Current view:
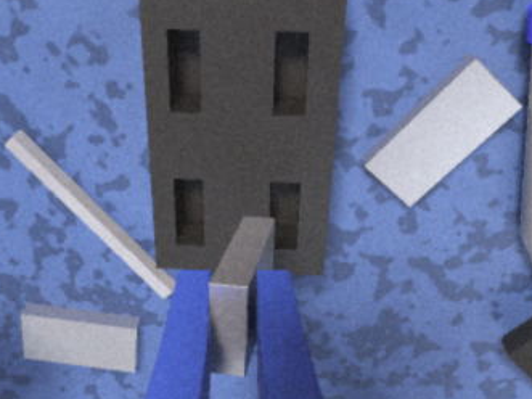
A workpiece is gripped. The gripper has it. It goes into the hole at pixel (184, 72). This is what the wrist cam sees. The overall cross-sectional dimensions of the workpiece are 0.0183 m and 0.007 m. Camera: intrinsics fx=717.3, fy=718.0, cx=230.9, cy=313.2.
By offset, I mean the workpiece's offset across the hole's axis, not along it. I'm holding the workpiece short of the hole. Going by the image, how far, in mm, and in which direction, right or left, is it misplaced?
26.4 mm, right

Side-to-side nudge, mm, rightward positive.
-26.4 mm

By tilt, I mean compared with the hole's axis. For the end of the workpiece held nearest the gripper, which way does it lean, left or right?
left

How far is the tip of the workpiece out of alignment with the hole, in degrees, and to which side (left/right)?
7 degrees, right

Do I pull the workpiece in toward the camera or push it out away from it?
Pull it in toward the camera, 28.8 mm.

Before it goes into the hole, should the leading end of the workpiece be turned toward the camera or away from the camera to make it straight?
toward

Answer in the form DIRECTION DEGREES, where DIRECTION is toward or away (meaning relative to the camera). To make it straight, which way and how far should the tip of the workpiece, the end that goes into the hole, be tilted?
toward 6

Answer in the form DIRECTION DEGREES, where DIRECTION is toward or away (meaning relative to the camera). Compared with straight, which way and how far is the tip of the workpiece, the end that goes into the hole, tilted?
away 6
